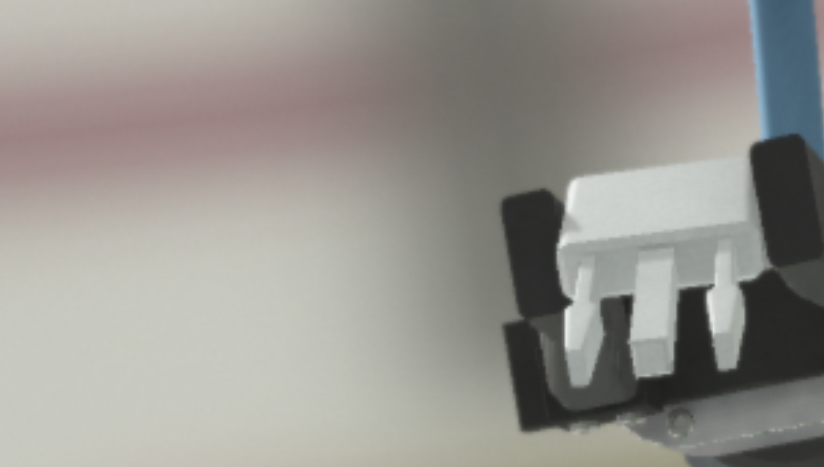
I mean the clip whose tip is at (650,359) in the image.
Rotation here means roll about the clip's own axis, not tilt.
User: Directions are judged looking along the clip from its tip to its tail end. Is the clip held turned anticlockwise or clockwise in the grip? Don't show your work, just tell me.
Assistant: clockwise

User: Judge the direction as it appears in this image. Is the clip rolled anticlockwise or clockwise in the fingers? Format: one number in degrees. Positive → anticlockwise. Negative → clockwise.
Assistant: -5.2

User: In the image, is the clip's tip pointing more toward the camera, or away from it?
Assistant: toward

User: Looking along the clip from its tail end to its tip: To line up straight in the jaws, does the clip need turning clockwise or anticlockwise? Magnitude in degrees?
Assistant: clockwise, 5.2 degrees
